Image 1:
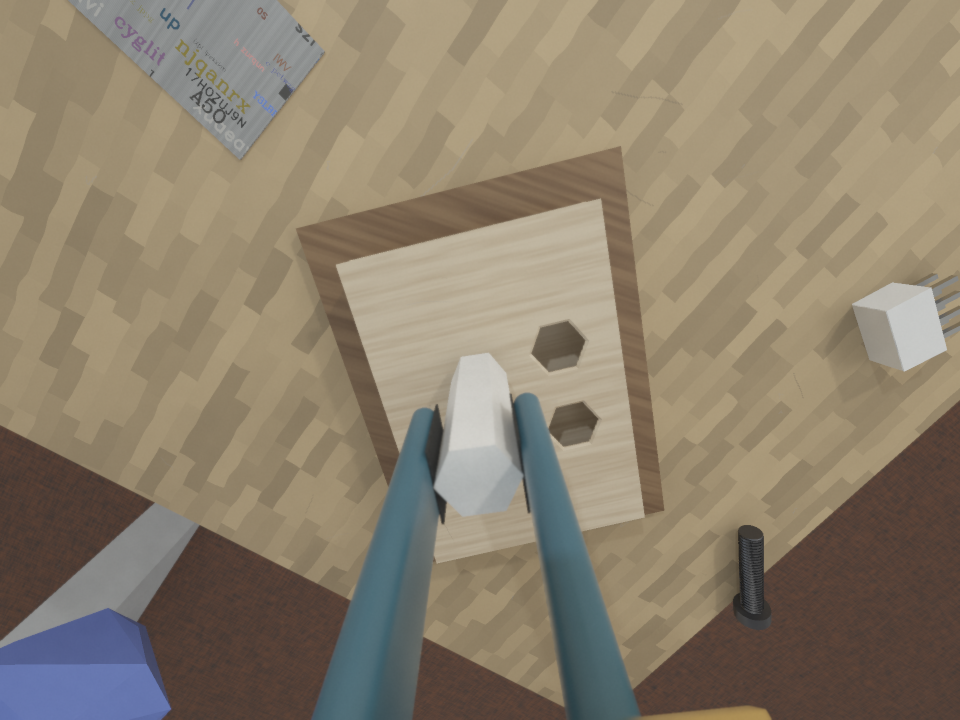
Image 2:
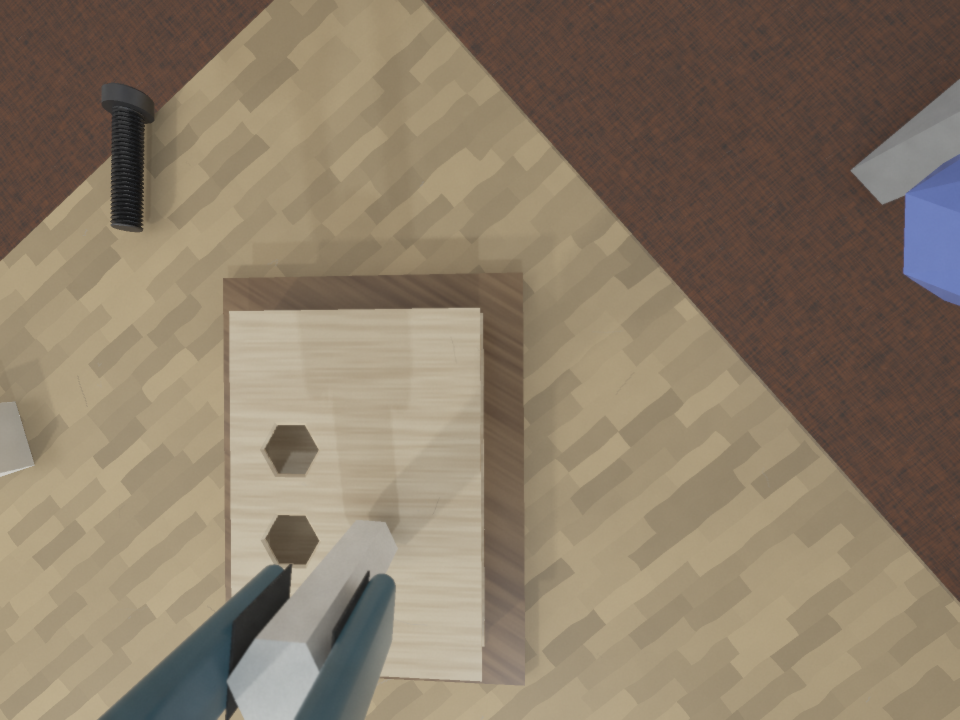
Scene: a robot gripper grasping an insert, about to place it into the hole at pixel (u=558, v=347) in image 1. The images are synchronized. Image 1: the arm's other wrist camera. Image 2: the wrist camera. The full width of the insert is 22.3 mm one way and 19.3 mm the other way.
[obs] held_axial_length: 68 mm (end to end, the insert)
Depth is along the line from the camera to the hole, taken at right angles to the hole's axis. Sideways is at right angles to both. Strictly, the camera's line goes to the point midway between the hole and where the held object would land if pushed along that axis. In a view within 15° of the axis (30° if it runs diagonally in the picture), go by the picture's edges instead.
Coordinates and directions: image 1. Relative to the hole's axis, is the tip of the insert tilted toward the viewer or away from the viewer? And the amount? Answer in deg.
toward, 1 deg
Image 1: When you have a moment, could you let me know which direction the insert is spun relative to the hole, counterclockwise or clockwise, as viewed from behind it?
Clockwise
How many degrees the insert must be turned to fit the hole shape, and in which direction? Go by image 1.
4° counterclockwise
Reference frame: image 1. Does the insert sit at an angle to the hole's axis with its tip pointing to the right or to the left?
right
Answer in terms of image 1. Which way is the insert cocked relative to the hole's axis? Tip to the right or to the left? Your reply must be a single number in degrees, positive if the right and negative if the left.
3
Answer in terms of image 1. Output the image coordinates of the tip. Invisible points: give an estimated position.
[478, 377]
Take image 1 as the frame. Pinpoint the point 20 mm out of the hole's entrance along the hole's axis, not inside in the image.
[571, 363]
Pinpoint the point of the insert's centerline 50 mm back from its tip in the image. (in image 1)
[478, 442]
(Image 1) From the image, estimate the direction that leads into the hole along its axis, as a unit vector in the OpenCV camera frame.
[-0.04, -0.30, 0.95]
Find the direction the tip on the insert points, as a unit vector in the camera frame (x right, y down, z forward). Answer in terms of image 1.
[0.00, -0.33, 0.95]
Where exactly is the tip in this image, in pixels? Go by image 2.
[369, 546]
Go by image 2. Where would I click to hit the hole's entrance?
[290, 540]
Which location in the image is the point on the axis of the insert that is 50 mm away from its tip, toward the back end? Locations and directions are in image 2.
[312, 631]
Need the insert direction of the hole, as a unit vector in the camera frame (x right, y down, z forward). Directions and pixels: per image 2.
[0.07, 0.00, 1.00]
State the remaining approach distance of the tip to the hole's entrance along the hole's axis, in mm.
6.8 mm
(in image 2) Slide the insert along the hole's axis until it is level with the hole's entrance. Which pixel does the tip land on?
[374, 538]
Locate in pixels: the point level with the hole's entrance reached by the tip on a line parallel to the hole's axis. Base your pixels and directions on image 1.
[478, 371]
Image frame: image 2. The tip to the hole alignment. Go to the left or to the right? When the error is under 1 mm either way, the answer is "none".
left
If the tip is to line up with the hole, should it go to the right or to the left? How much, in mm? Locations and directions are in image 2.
left, 23.8 mm
